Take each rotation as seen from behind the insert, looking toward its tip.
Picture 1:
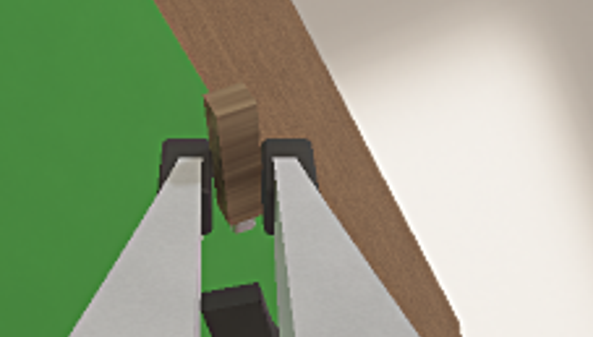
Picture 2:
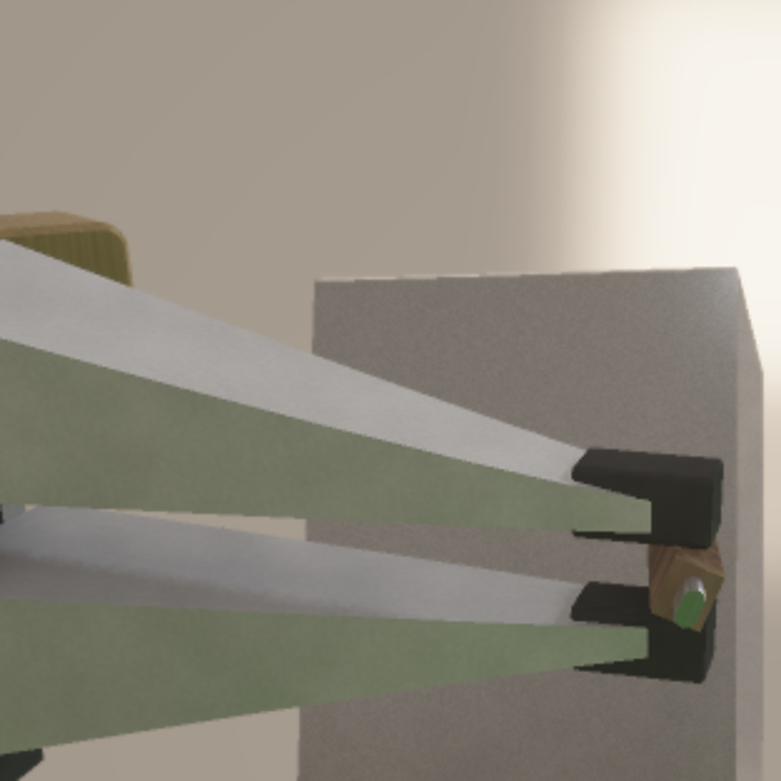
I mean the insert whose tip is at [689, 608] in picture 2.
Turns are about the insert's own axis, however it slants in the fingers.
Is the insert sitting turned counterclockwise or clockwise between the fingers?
counterclockwise
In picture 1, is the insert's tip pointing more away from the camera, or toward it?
away
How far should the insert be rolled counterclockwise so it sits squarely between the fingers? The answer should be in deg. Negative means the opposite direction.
-22
